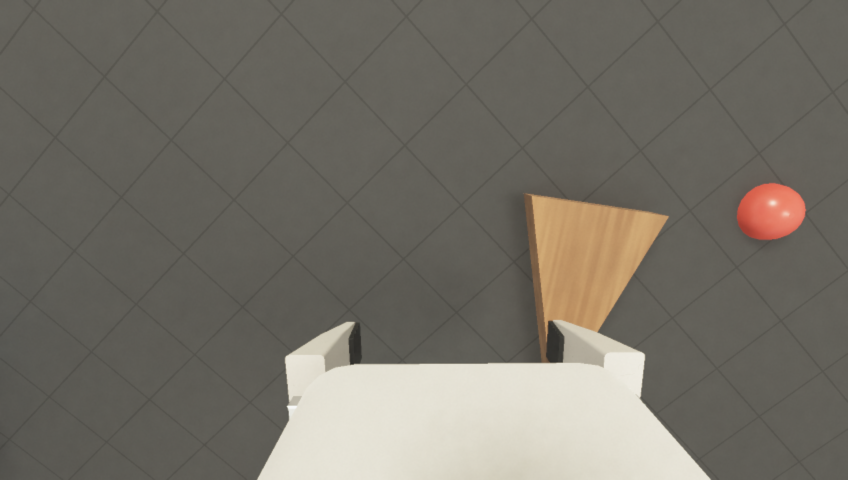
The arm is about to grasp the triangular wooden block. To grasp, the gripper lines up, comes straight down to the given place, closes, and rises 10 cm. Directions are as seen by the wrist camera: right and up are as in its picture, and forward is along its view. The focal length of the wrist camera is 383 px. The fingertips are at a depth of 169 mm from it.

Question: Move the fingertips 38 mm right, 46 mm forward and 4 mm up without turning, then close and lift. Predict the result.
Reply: A finger hits the triangular wooden block on the way in.

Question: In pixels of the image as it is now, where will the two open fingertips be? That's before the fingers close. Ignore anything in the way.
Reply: (442, 311) and (588, 310)

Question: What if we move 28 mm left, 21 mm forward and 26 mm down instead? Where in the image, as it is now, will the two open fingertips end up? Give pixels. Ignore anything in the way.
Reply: (312, 381) and (477, 380)

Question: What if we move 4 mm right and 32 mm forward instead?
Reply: (378, 324) and (534, 322)

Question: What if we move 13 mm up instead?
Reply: (361, 309) and (546, 308)

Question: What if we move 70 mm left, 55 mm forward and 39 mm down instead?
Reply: (257, 381) and (397, 380)

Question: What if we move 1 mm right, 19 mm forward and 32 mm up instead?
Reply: (369, 264) and (535, 262)

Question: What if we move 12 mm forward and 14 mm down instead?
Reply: (365, 361) and (538, 360)

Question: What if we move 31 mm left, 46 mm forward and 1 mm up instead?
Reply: (319, 316) and (464, 315)
